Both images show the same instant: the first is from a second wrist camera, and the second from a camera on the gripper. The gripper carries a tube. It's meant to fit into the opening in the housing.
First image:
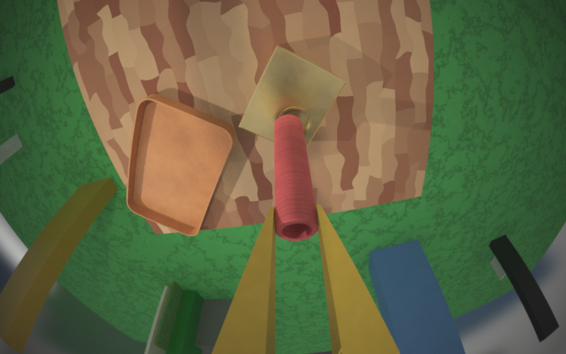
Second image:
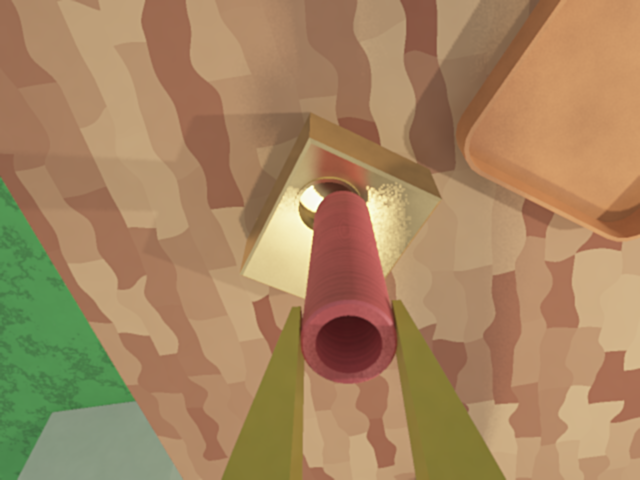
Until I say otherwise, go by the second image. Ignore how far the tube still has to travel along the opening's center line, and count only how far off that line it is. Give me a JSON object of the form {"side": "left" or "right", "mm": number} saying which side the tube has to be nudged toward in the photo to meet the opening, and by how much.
{"side": "left", "mm": 7.3}

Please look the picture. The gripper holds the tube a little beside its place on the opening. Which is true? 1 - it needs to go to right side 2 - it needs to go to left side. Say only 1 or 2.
2

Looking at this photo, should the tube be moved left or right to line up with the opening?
It should be moved left.

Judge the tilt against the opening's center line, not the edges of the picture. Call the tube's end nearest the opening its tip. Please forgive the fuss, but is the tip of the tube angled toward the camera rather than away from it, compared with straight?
No

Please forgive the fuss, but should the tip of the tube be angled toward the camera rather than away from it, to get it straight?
Yes

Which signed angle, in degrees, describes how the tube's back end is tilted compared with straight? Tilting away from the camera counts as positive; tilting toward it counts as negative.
-13.1°
